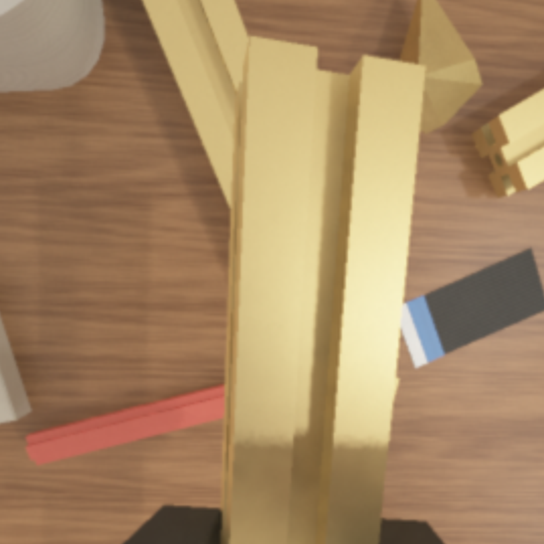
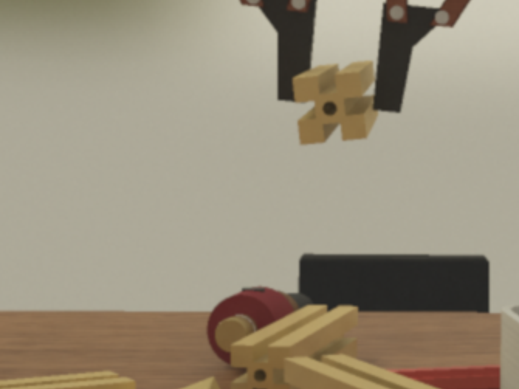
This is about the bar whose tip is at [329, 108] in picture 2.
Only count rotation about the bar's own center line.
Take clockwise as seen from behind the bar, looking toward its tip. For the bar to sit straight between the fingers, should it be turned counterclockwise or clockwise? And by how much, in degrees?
counterclockwise, 12°
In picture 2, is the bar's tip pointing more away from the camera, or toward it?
toward
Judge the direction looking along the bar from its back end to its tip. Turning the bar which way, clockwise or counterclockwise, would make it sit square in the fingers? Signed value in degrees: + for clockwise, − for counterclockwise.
-12
